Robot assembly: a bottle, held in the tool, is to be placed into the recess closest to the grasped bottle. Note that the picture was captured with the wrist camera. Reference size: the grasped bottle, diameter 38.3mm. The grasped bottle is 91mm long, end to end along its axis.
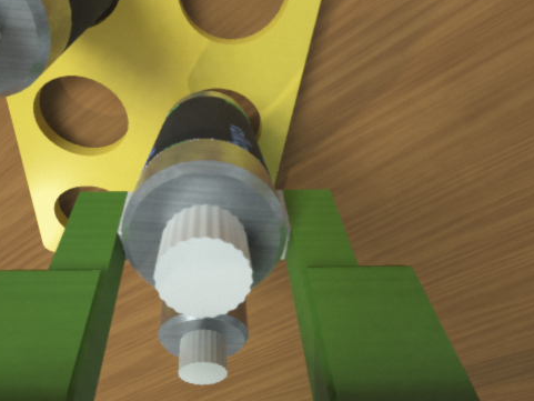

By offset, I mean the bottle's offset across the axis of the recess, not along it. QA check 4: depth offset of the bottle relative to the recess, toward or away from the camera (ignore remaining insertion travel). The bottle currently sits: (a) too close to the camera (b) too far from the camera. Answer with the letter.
a
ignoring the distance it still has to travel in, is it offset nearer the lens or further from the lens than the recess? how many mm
nearer the lens, 5 mm
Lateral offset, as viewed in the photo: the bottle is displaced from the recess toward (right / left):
Left
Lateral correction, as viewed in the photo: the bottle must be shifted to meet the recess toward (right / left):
Right
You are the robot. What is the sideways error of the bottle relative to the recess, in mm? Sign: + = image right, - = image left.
-4 mm
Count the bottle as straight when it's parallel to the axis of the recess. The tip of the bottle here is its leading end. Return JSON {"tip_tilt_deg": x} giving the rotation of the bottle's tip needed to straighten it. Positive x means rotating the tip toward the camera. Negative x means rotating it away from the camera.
{"tip_tilt_deg": 15}
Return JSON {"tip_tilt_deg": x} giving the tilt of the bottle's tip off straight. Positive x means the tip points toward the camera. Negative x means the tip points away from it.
{"tip_tilt_deg": -15}
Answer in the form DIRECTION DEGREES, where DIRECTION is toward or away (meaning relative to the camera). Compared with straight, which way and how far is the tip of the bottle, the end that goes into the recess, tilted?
away 15
